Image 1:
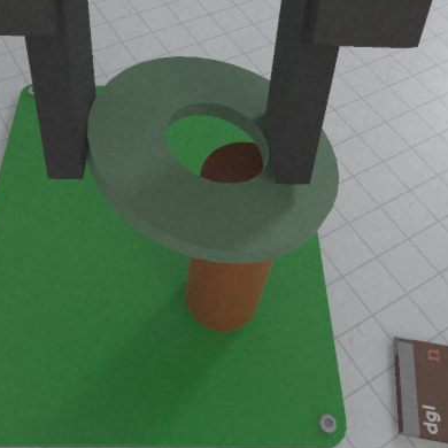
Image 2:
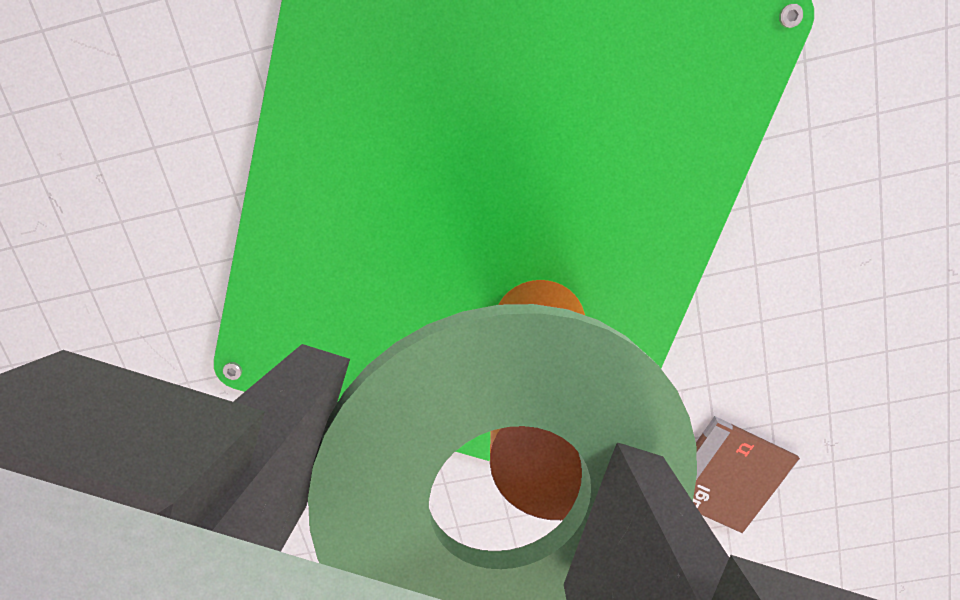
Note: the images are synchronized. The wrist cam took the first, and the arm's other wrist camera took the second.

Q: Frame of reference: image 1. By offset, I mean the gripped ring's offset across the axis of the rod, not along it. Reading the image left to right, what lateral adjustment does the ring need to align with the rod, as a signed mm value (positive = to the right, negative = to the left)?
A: +8.9 mm

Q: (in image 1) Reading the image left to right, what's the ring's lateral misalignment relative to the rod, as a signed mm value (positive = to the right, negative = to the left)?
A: -8.9 mm

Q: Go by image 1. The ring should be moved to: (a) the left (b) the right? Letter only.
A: b

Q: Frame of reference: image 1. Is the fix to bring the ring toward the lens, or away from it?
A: Away from the lens, 1.9 mm.

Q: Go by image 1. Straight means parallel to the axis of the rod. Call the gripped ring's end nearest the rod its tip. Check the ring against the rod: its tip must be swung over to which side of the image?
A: Right

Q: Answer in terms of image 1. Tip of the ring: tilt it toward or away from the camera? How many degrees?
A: Away, 6°

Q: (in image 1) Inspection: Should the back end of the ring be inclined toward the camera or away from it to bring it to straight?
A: The back end should be inclined 6° toward the camera.
